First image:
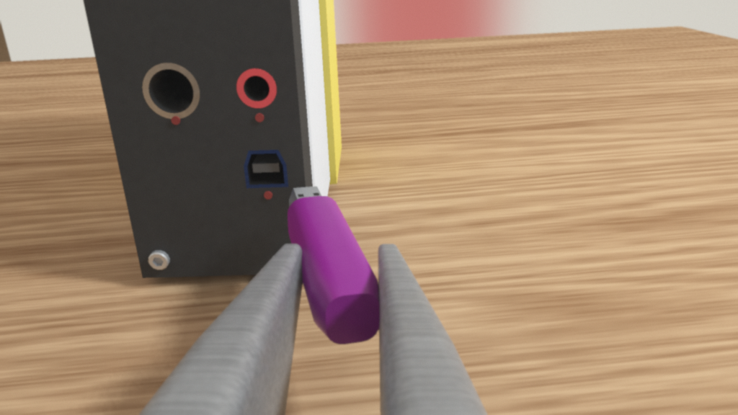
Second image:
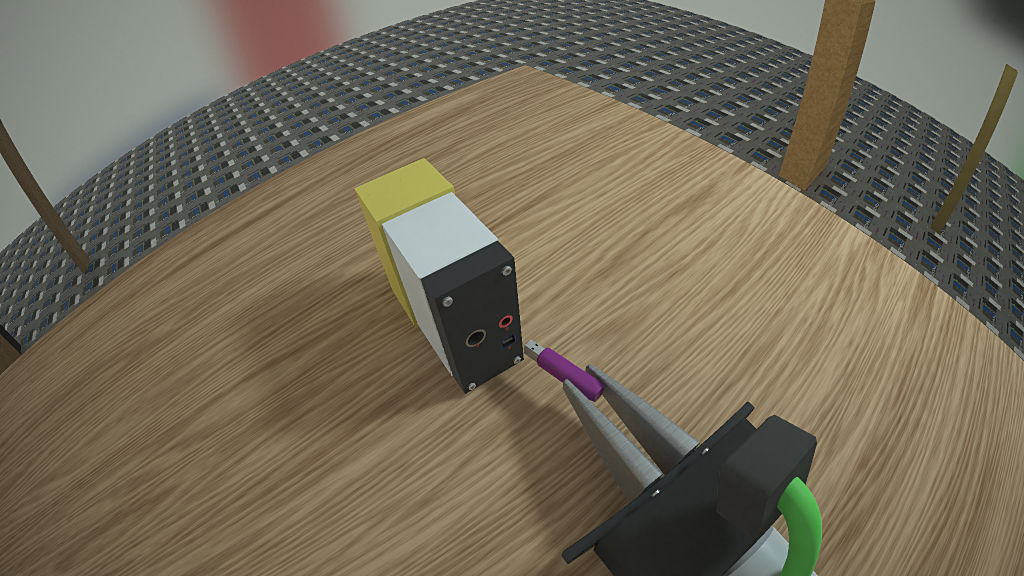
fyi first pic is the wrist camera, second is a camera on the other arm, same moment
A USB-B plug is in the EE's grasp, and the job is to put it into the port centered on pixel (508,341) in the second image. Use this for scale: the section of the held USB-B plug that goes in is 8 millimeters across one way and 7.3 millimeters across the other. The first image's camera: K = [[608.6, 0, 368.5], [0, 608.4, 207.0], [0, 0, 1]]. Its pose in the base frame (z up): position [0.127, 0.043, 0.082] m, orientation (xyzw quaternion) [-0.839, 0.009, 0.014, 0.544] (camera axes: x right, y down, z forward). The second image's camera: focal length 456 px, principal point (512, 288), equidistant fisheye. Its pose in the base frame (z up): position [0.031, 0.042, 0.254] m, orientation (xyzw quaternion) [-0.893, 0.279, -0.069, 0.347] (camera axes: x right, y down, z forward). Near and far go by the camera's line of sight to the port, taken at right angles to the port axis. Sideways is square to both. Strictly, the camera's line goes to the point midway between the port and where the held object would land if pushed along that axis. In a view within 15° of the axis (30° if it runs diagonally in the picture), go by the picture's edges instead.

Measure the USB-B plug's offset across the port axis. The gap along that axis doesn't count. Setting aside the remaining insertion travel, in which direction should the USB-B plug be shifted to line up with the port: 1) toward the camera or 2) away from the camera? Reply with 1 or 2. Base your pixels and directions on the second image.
1
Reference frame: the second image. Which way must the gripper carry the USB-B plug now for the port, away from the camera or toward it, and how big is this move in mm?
Toward the camera, 9.1 mm.
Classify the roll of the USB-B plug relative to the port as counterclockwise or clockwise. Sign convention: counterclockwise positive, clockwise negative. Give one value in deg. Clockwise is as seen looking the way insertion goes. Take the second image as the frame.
-2
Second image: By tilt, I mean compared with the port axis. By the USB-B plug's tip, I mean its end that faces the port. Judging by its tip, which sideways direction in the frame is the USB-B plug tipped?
Left
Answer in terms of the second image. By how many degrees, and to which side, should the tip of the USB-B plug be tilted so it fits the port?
14° to the right
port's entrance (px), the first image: (265, 169)
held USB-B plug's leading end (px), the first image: (305, 201)
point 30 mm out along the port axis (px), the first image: (241, 222)
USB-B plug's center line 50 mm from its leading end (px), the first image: (348, 306)
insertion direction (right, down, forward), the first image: [0.00, -0.41, 0.91]
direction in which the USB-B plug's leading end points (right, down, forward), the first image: [-0.23, -0.35, 0.91]
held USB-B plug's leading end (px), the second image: (527, 345)
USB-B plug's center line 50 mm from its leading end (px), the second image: (593, 390)
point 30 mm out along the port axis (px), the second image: (537, 376)
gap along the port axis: 5.7 mm
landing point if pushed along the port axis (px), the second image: (522, 339)
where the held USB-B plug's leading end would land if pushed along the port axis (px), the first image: (308, 192)
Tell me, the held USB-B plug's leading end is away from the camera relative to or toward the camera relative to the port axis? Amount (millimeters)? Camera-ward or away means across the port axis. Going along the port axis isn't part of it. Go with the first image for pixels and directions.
away, 2.2 mm
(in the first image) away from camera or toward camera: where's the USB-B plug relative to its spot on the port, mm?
away from camera, 2.2 mm
